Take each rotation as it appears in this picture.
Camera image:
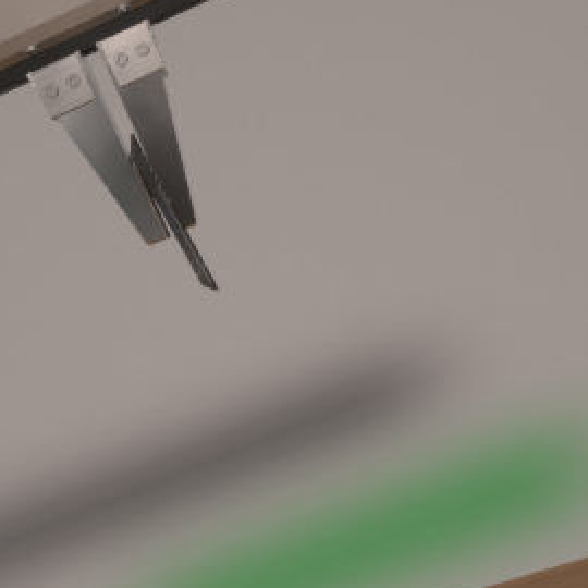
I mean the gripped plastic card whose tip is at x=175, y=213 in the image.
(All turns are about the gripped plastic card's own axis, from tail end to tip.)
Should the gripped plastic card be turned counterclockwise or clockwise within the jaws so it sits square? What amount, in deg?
Clockwise, 5°

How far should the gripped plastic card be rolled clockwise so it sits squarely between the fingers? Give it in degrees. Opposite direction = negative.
5
